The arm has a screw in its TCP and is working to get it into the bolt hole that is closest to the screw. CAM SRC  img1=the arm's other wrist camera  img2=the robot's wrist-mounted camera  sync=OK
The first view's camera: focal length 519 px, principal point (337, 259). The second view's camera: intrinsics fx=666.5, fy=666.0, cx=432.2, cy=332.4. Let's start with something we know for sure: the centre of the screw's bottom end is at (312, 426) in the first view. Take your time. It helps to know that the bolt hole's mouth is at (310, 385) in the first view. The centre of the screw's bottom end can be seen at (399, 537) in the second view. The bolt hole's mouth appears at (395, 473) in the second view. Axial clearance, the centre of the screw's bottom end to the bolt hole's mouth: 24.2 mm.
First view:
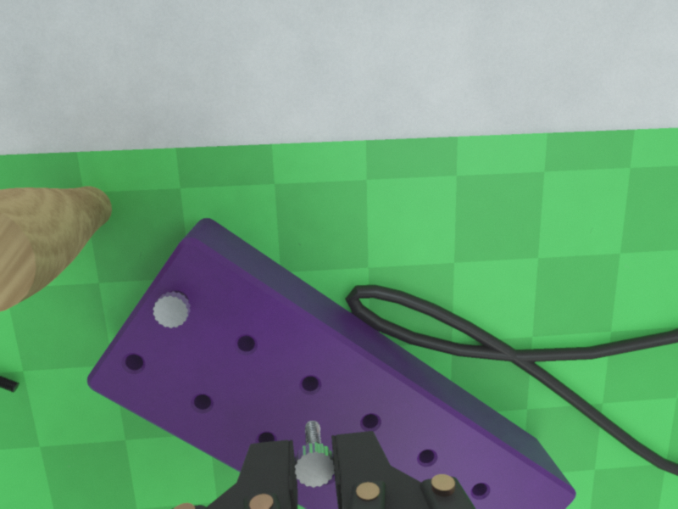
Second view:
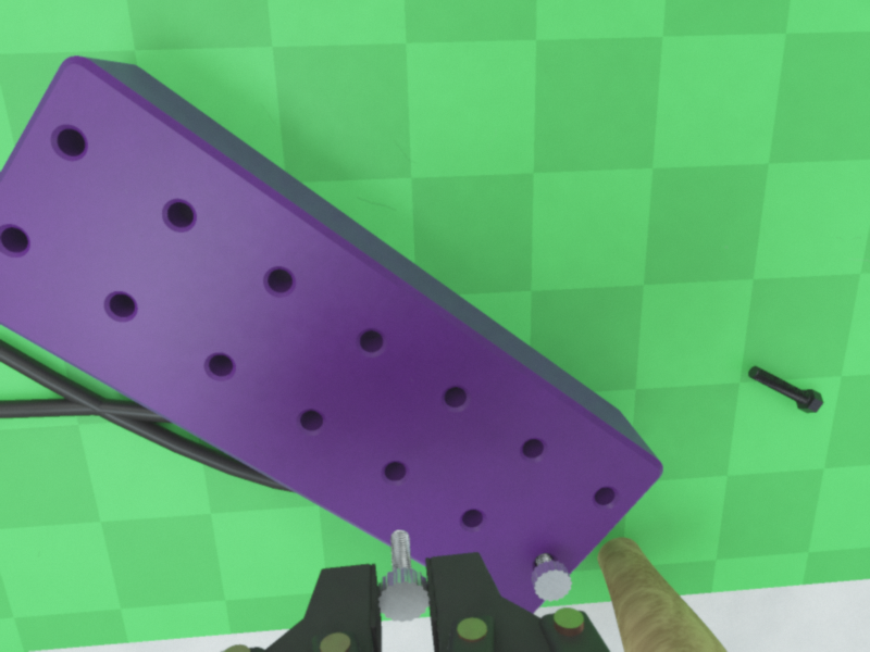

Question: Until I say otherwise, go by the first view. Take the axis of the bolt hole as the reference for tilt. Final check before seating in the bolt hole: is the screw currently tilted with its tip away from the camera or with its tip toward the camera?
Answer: It is tilted with its tip 2° away from the camera.

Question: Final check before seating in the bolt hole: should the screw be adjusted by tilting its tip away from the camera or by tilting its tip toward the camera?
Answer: It should be adjusted by tilting its tip 2° toward the camera.
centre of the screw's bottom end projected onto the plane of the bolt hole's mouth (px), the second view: (396, 476)

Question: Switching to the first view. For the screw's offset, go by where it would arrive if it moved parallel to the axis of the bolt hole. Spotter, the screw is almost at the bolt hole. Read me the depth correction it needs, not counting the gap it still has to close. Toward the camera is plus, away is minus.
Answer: -1 mm

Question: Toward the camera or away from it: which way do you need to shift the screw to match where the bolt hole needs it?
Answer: Away
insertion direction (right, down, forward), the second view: [-0.08, -0.33, 0.94]
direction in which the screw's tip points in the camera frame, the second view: [-0.09, -0.36, 0.93]
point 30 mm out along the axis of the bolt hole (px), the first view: (313, 442)
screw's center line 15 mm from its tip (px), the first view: (314, 460)
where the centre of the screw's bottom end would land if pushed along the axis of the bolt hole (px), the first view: (309, 382)
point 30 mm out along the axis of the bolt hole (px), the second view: (400, 551)
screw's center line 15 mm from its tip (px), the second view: (403, 588)
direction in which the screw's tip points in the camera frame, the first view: [-0.08, -0.24, 0.97]

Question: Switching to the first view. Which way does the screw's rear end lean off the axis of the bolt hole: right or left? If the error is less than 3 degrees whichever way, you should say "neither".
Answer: neither

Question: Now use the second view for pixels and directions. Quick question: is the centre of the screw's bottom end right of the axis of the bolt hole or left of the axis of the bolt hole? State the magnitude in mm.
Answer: 0 mm

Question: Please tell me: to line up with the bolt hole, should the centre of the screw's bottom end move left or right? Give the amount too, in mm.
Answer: 0 mm
